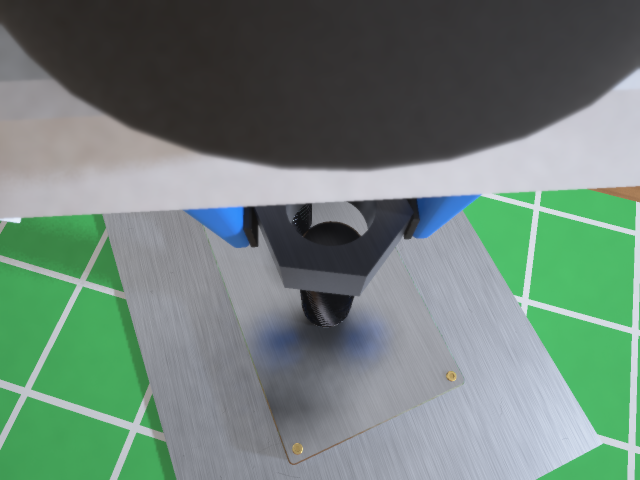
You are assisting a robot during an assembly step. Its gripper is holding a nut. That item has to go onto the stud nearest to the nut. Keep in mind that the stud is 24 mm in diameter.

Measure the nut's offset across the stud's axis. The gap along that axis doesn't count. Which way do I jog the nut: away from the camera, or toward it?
toward
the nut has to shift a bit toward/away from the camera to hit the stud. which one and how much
toward, 2.9 mm
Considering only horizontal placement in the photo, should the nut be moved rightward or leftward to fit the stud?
It should be moved rightward.
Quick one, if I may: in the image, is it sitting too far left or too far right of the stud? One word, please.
left
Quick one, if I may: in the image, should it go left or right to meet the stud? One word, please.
right
